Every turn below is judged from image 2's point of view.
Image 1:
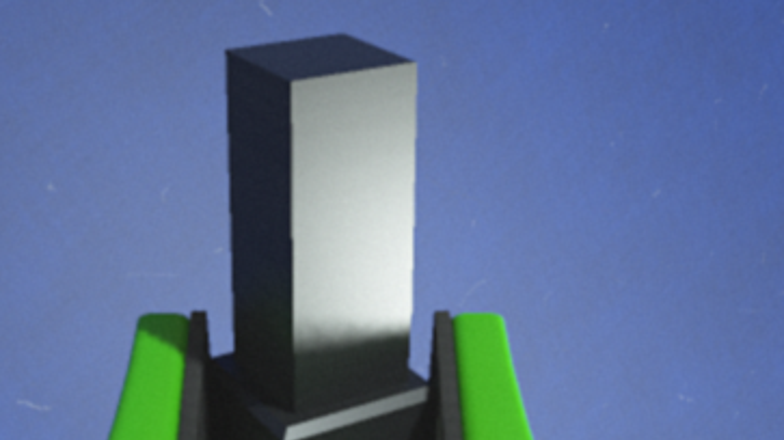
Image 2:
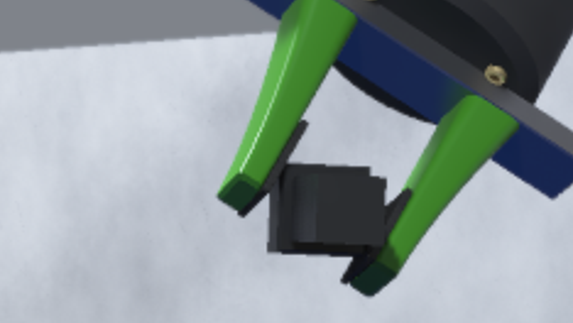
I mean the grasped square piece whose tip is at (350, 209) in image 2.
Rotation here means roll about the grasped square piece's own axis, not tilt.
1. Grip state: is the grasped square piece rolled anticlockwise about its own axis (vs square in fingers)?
yes
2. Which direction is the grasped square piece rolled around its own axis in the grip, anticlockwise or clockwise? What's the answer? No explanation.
anticlockwise
